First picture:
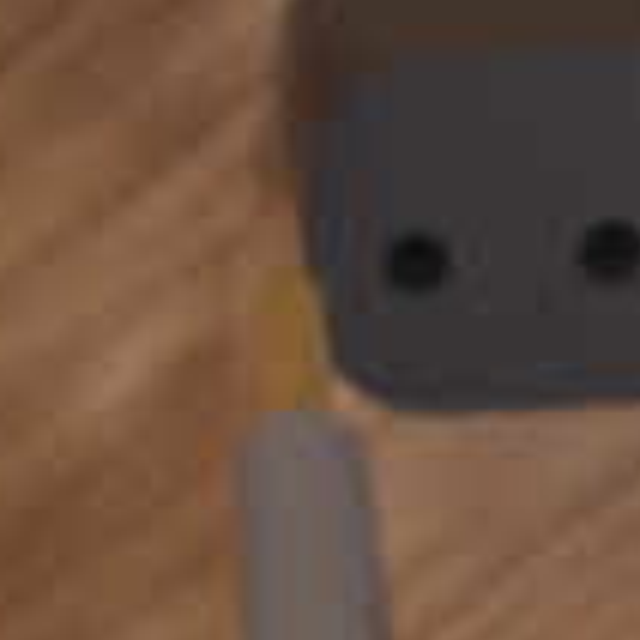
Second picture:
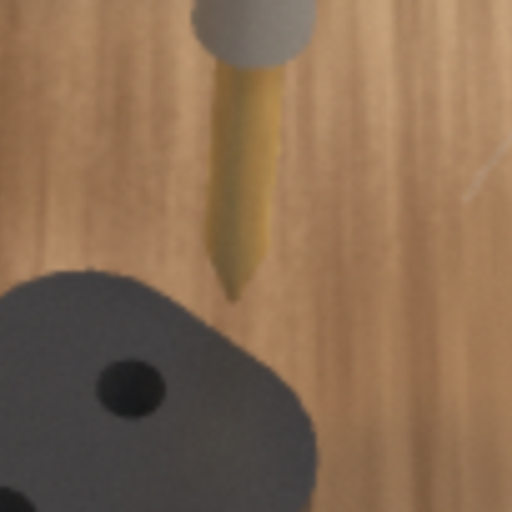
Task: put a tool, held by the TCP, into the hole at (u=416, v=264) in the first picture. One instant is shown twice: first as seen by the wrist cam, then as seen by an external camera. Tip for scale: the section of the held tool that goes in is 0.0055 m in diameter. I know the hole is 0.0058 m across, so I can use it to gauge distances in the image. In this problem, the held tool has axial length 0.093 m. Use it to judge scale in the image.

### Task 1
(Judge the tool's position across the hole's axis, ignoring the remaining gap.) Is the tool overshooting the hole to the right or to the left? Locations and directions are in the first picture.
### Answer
left
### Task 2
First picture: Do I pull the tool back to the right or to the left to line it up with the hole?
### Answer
right
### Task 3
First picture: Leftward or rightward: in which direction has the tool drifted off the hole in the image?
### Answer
Leftward
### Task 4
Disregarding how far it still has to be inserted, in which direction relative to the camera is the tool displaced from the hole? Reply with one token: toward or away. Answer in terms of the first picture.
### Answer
toward
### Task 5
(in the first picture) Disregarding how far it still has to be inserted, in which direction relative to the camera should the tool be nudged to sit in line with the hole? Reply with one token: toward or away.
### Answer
away
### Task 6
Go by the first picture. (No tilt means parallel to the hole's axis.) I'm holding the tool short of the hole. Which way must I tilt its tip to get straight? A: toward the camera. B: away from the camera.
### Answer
B
